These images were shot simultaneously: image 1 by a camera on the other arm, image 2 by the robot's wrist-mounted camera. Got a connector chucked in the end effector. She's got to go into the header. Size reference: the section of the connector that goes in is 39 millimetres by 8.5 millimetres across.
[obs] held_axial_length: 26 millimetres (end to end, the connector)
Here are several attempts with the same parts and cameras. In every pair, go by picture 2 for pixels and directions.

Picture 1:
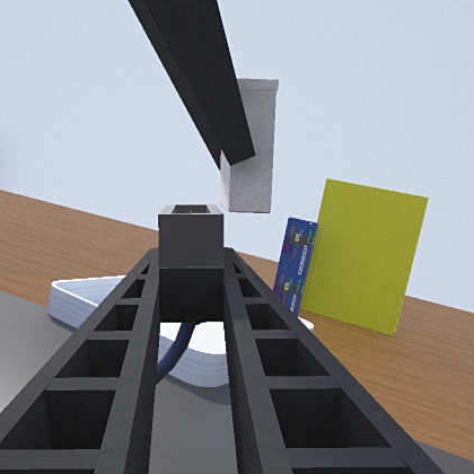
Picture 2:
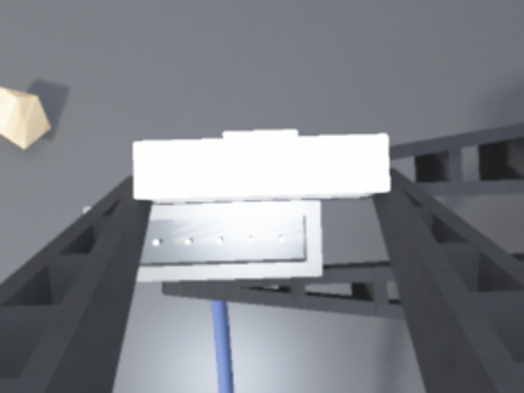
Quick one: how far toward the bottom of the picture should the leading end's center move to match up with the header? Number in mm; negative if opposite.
+12.2
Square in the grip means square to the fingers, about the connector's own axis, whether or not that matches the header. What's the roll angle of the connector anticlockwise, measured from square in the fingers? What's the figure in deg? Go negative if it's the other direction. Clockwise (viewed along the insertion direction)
0
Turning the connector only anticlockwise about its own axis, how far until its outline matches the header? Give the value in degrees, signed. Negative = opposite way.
0
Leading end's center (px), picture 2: (261, 177)
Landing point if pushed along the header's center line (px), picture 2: (261, 177)

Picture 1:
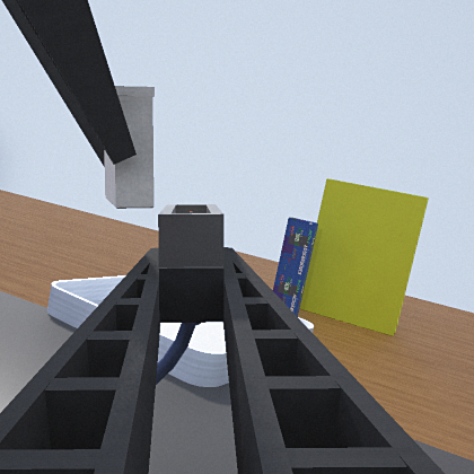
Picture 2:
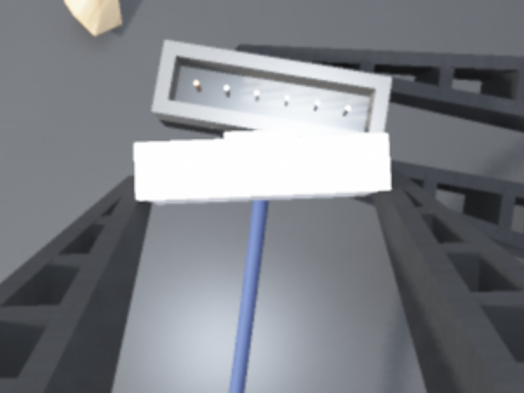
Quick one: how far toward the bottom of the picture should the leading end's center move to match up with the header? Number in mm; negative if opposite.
-16.3
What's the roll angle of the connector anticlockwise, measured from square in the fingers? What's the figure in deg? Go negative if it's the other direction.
+1
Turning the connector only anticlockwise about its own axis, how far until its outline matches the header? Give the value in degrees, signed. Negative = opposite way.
-12
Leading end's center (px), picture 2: (260, 177)
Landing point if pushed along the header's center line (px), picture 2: (260, 178)

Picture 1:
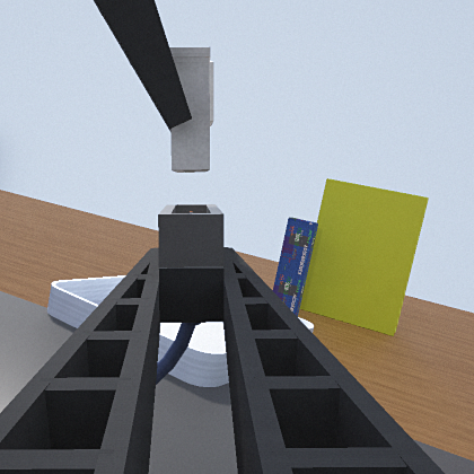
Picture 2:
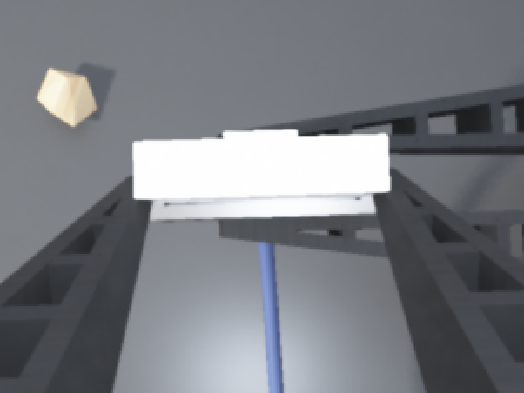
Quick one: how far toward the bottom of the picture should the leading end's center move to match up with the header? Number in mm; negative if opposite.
0.0
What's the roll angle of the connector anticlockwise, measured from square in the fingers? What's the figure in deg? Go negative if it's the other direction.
0
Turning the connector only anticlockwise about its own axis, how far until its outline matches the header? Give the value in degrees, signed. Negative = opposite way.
0
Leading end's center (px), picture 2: (261, 177)
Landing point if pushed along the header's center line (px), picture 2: (261, 180)

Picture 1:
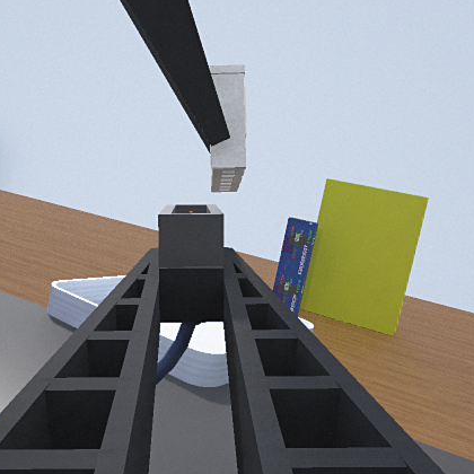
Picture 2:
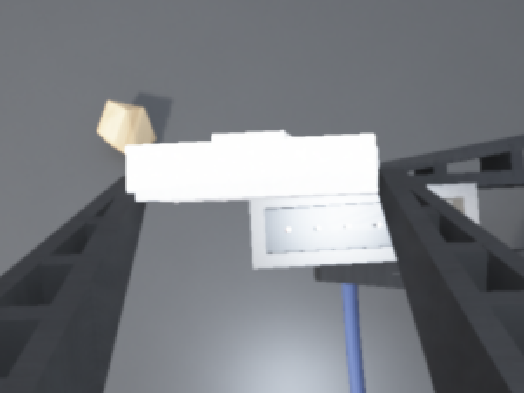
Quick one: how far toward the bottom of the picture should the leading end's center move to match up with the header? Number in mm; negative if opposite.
+9.2
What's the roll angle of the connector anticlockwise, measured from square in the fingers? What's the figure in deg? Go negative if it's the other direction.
0
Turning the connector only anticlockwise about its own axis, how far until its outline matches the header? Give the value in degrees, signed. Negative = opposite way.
+1
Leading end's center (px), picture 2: (275, 176)
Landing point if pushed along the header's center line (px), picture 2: (274, 178)
